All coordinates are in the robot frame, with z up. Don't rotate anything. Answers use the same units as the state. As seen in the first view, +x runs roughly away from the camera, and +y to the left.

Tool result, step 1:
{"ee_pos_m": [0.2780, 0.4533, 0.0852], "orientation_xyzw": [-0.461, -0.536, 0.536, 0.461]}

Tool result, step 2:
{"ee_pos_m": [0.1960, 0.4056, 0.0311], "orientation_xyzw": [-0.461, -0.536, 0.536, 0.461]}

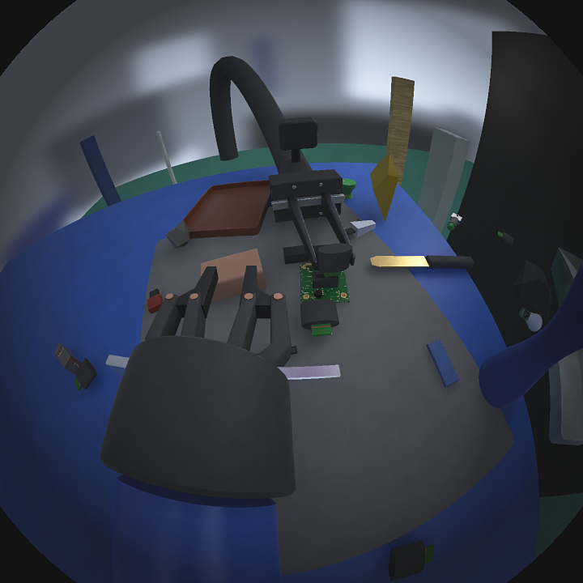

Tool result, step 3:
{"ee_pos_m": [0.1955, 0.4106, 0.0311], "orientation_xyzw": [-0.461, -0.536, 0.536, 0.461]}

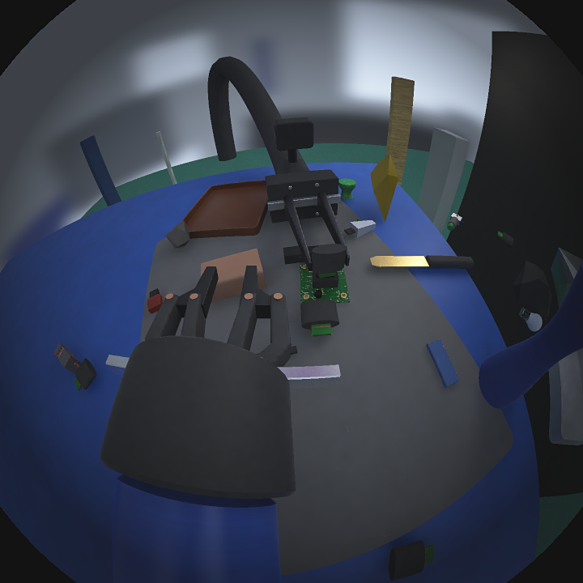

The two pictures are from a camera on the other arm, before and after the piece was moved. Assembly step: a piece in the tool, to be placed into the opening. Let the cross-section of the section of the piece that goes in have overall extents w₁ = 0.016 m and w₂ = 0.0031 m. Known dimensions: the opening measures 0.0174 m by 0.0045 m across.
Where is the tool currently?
[0.1955, 0.4106, 0.0311]

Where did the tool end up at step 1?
[0.2780, 0.4533, 0.0852]

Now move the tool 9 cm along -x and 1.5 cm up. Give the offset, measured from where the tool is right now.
[-0.0900, 0.0000, 0.0150]
